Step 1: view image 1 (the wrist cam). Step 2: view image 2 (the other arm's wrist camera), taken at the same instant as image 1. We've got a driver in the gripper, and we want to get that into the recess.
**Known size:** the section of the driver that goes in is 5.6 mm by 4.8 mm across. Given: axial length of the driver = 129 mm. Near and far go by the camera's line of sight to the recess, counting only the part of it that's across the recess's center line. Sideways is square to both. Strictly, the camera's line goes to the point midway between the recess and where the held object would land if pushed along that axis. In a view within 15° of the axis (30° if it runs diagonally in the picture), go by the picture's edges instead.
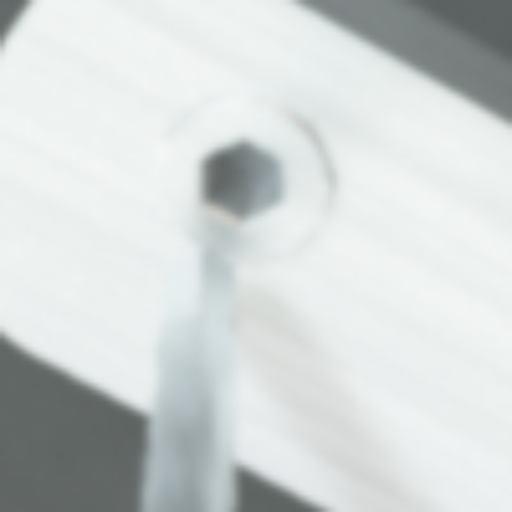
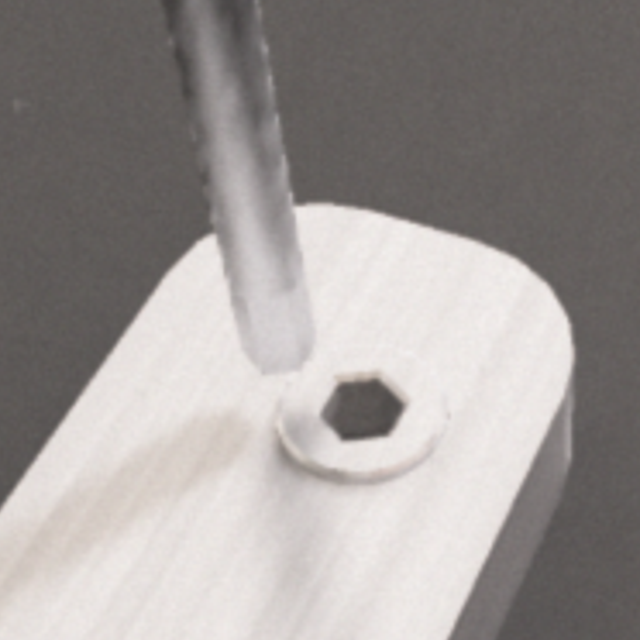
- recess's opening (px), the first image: [242, 184]
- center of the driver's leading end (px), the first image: [202, 282]
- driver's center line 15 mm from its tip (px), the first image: [195, 387]
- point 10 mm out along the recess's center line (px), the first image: [222, 241]
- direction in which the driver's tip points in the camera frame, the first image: [-0.12, -0.62, 0.78]
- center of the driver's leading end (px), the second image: [280, 348]
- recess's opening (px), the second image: [361, 405]
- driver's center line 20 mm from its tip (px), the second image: [246, 179]
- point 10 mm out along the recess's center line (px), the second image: [354, 315]
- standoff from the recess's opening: 0.005 m
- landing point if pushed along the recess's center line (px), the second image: [285, 390]
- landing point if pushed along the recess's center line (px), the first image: [212, 254]
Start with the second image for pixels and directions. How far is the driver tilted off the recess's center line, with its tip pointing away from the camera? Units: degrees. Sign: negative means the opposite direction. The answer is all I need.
7
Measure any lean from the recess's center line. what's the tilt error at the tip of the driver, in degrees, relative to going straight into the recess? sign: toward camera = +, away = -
-7°
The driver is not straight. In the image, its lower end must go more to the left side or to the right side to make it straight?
left
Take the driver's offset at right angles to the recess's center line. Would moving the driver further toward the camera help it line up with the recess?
Yes
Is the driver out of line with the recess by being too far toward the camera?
No
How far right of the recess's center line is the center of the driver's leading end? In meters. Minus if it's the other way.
-0.006
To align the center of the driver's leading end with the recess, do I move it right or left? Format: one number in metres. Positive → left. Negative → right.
-0.006
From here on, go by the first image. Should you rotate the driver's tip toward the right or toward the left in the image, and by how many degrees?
Toward the right, 7°
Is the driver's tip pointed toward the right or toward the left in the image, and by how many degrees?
Toward the left, 7°
